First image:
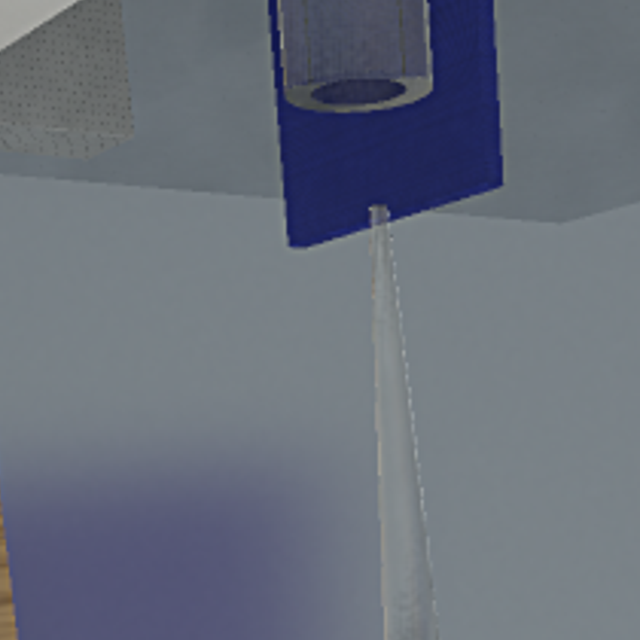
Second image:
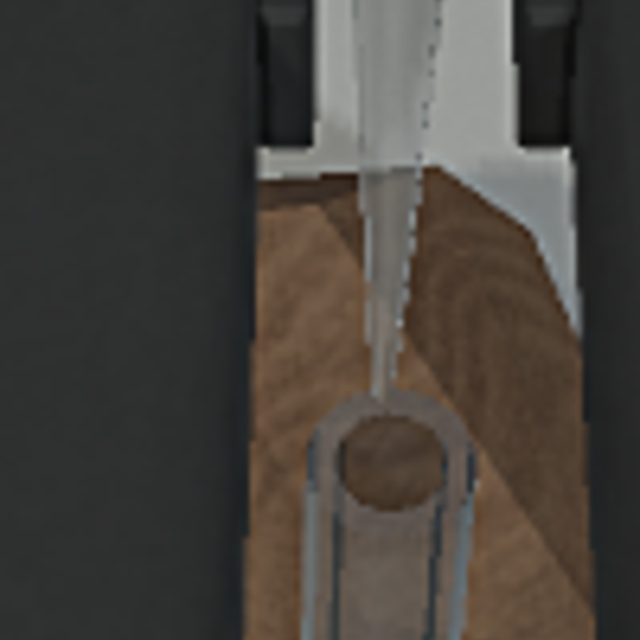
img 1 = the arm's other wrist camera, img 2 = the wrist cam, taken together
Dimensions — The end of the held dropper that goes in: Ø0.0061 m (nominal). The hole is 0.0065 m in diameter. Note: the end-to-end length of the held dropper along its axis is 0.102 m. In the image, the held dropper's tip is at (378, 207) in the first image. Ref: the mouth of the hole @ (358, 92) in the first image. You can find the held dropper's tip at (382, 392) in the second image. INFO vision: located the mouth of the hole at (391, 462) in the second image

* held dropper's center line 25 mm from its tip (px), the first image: (406, 573)
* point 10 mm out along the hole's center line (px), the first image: (370, 247)
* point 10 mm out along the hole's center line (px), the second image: (397, 367)
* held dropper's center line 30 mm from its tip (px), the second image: (395, 65)
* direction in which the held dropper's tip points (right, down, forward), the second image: [-0.02, 0.72, 0.70]
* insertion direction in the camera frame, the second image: [-0.03, 0.72, 0.70]
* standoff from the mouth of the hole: 7.4 mm
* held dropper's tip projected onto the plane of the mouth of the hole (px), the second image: (378, 462)
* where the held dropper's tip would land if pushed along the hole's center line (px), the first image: (370, 91)
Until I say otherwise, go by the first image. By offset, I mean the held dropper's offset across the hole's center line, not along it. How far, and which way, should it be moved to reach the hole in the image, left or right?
0.8 mm left
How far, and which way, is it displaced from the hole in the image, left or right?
0.8 mm right
